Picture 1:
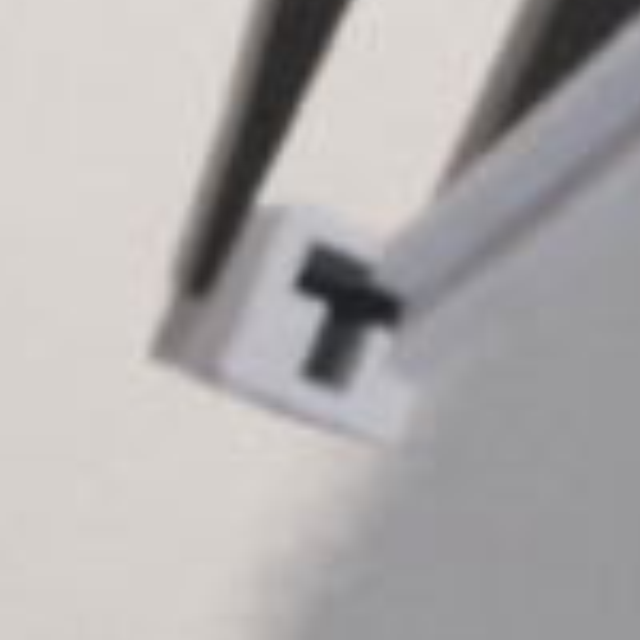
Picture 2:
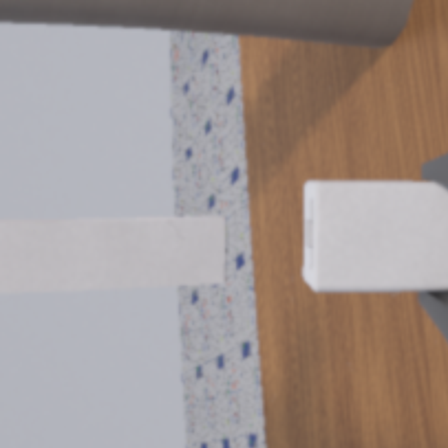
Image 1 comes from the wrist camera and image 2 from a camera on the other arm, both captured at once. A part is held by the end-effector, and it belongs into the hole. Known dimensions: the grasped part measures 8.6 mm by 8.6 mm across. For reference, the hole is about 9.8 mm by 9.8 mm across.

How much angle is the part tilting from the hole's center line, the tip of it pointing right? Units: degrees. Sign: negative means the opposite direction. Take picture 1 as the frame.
-9.2
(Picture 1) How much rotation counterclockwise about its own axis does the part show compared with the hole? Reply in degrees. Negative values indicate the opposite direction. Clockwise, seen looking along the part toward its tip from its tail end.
-4.6
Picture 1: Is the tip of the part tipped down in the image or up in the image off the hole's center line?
Down
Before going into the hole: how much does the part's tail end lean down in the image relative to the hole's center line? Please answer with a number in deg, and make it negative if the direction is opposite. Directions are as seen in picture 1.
-18.2
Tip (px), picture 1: x=415, y=326
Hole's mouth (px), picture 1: x=347, y=325
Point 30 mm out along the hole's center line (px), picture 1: x=450, y=335
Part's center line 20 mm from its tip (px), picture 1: x=538, y=230
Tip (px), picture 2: x=215, y=246
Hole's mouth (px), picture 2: x=309, y=234
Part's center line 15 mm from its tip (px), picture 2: x=107, y=250
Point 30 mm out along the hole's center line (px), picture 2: x=89, y=230
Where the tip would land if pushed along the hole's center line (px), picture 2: x=309, y=247
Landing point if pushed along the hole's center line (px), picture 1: x=374, y=322
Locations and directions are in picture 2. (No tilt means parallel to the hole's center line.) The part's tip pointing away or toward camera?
away
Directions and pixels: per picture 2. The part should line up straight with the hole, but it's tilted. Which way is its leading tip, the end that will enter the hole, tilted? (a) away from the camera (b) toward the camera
a
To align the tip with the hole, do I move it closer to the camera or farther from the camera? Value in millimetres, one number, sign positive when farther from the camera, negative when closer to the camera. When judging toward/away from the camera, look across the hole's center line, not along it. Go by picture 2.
1
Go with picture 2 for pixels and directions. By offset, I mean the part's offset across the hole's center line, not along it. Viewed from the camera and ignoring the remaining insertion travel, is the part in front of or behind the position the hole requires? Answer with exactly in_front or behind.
in_front
